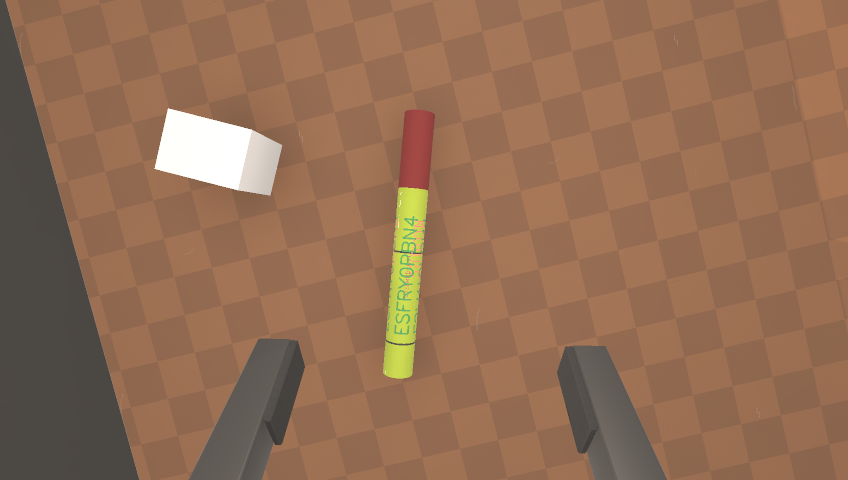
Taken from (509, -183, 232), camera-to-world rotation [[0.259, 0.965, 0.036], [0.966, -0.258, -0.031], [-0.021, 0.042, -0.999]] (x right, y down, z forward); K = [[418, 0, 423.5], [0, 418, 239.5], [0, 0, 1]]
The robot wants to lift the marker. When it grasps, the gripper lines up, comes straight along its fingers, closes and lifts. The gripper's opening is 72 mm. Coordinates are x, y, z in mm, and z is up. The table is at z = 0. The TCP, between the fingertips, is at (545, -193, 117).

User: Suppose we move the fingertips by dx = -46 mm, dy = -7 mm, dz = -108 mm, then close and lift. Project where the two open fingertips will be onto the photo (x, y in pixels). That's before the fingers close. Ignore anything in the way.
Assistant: (329, 211) and (463, 213)

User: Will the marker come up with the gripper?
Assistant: Yes.

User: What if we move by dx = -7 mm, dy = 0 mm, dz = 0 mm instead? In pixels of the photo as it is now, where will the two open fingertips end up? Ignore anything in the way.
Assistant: (295, 329) and (554, 335)

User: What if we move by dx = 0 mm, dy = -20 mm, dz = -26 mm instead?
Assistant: (268, 344) and (479, 349)

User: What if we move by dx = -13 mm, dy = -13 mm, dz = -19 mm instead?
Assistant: (270, 307) and (493, 312)

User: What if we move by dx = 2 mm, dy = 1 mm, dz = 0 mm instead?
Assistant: (308, 359) and (567, 365)

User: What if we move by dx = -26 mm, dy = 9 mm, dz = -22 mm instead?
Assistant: (329, 249) and (548, 253)

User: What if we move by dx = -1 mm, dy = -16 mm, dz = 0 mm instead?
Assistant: (246, 365) and (503, 371)

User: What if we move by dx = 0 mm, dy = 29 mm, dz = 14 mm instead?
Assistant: (396, 341) and (693, 347)
